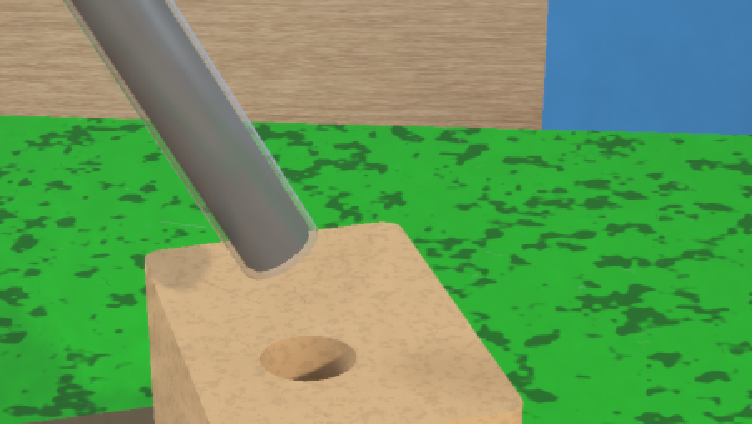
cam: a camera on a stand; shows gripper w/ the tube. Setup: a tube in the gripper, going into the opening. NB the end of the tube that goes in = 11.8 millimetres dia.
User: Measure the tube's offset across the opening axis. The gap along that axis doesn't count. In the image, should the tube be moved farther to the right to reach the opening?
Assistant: Yes
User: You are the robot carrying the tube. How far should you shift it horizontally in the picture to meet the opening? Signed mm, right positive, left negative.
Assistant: +3 mm
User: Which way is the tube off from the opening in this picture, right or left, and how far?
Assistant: Left, 3 mm
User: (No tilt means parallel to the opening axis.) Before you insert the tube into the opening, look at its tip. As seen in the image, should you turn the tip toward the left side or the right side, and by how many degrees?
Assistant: The left side, 29 degrees
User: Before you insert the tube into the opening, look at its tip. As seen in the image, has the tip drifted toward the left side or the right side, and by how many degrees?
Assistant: The right side, 29 degrees
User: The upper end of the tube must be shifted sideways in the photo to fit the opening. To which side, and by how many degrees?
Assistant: Right, 29°
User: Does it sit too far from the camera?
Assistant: Yes.
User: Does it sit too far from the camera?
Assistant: Yes.
